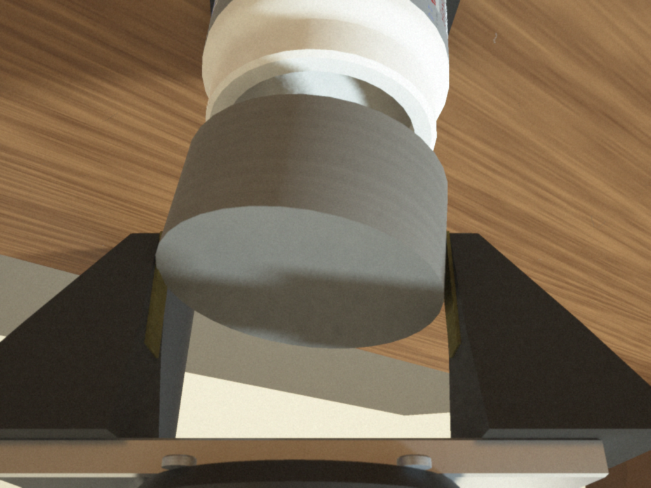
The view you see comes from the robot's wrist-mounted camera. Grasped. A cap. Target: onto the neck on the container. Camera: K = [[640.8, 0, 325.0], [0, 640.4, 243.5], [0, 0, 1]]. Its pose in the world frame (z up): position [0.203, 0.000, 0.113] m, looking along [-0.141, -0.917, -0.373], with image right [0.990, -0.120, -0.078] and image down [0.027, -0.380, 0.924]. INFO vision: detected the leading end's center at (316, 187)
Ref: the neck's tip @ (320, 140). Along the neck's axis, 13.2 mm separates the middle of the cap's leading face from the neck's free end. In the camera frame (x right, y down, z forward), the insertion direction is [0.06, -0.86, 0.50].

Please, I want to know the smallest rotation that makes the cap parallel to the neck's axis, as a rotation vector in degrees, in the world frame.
[2, 3, -1]
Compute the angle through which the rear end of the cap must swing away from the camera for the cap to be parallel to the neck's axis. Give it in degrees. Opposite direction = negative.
1
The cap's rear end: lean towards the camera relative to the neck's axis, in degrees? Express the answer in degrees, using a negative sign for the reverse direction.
1
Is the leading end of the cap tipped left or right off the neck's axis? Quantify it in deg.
4° right
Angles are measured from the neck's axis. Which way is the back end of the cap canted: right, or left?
It's canted left.
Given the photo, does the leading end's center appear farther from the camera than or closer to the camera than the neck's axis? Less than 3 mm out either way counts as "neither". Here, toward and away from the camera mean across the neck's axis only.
neither
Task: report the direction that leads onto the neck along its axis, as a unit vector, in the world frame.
[-0.03, -0.14, -0.99]
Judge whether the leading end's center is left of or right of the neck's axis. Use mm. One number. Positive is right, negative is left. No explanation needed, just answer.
0
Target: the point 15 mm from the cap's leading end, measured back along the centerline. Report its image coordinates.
(306, 246)
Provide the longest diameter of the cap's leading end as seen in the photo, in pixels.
262
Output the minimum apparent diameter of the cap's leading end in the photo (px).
158
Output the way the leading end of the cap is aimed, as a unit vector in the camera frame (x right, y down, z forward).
[0.13, -0.84, 0.52]
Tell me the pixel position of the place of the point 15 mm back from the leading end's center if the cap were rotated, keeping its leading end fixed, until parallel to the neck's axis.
(310, 248)
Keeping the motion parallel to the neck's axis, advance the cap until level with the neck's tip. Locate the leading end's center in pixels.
(320, 139)
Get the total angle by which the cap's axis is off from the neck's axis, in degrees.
4
